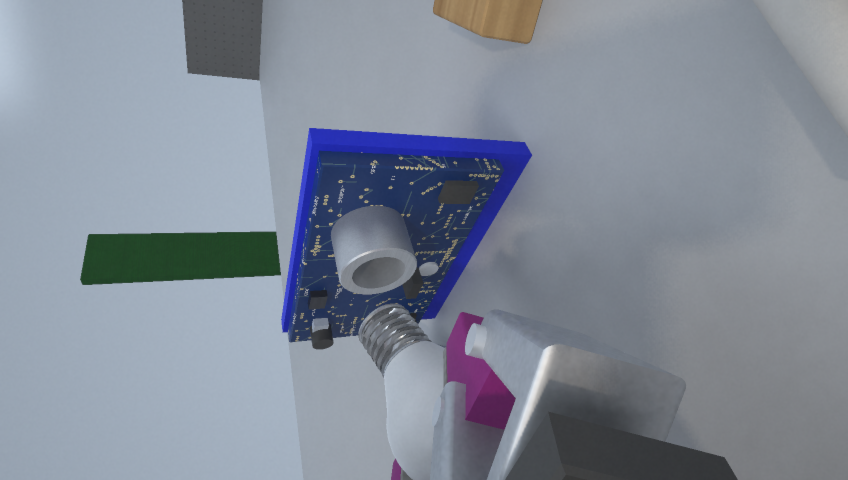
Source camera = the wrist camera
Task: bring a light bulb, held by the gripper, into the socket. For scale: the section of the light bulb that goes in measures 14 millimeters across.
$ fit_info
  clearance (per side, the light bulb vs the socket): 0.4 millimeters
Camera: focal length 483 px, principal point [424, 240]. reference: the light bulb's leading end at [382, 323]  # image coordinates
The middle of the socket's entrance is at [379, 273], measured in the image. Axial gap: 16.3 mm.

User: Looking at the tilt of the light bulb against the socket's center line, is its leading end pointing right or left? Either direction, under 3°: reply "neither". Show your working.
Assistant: Leading end at [382, 323]
20 mm back along its center line: [425, 383]
If it were straight, that would be at [401, 402]
The difference has a component of 27.3 px right
At about 4.53 px/mm, that's 27.3 / 4.53 = 6.0 mm
Its rear end leans asin(6.0 / 20) = 17° that way, so its leading end points left
Final answer: left
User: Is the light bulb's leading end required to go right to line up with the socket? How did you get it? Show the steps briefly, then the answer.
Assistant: Leading end at [382, 323], socket at [379, 273]
Gap along the axis ≈ 16.3 mm
Pushed straight in, it lands at [369, 270]
Its miss has a component of 8.3 px left
Scale that way ≈ 3.74 px/mm
Offset = 8.3 / 3.74 = 2.2 mm
Final answer: yes
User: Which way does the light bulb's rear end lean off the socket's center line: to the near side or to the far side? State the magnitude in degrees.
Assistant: 11° to the near side
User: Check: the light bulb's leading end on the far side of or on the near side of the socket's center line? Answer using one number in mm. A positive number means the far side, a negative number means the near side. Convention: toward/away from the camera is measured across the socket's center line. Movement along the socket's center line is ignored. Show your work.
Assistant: Leading end at [382, 323], socket at [379, 273]
Gap along the axis ≈ 16.3 mm
Pushed straight in, it lands at [369, 270]
Its miss has a component of 5.5 px to the near side
Scale that way ≈ 2.02 px/mm
Offset = 5.5 / 2.02 = 2.7 mm
Final answer: -2.7
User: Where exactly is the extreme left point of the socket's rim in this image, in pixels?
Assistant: [352, 280]
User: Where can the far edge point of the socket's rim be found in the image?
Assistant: [382, 286]
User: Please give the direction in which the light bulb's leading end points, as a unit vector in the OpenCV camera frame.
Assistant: [-0.52, -0.55, 0.65]
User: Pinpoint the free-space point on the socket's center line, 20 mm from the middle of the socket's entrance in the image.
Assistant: [395, 339]
